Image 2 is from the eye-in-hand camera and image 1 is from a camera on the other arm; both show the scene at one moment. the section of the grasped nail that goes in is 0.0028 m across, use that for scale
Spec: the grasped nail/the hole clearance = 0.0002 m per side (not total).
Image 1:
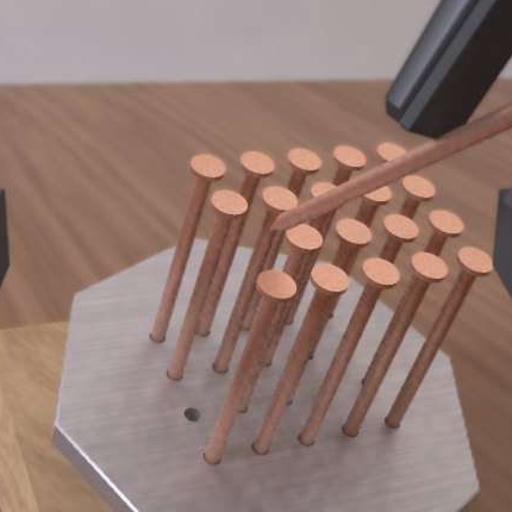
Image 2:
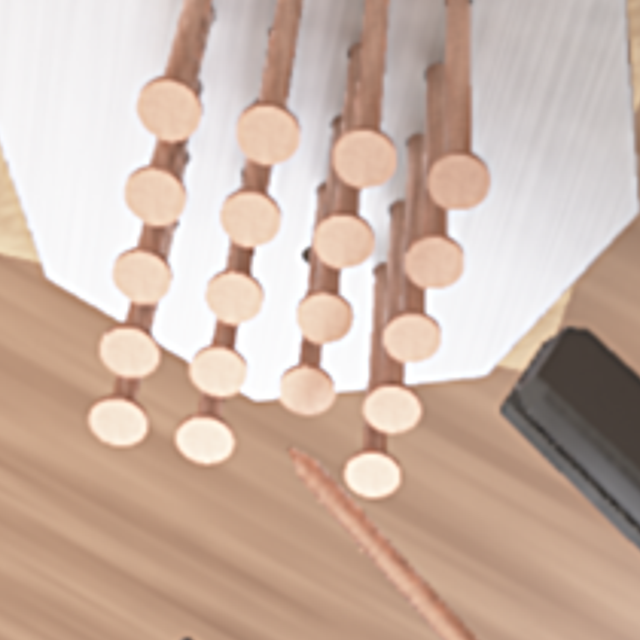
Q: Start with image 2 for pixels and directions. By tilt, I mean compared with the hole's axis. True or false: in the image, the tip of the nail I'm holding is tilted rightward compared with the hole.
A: False
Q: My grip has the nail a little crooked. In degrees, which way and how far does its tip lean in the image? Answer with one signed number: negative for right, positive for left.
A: 35°
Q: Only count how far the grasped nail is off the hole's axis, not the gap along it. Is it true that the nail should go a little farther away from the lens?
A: Yes
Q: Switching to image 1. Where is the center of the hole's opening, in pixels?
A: [192, 414]
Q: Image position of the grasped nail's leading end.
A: [271, 228]
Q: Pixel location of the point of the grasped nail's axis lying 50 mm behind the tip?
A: [477, 131]
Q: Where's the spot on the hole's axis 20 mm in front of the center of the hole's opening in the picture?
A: [218, 340]
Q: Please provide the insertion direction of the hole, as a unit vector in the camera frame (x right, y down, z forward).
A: [-0.23, 0.78, 0.58]
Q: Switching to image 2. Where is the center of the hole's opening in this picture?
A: [312, 255]
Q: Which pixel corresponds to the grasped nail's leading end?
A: [289, 448]
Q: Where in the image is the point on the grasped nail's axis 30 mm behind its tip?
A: [440, 617]
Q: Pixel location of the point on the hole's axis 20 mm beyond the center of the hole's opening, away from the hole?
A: [303, 341]
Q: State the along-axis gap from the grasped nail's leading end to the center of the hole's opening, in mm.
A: 45.3 mm
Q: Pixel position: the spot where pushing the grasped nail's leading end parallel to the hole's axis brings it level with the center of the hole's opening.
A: [314, 235]
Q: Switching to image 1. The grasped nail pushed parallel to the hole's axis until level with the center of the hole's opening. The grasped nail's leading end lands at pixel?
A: [206, 410]
